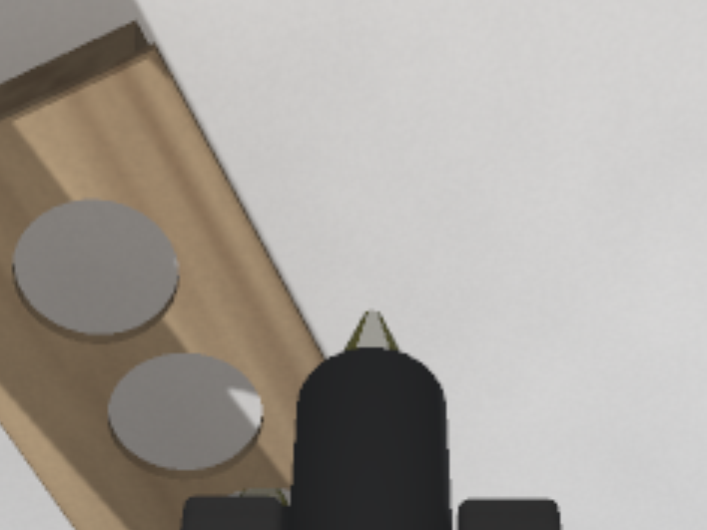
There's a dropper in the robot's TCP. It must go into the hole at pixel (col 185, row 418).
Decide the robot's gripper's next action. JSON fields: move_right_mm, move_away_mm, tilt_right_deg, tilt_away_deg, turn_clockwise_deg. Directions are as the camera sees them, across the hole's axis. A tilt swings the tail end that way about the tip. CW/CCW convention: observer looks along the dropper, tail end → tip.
{"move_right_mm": -20.6, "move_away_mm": 14.1, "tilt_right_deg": 5, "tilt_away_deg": 0, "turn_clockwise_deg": 0}
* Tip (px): [372, 318]
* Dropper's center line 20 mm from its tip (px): [371, 431]
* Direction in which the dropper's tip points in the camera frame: [0.04, -0.63, 0.77]
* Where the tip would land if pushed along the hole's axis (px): [368, 294]
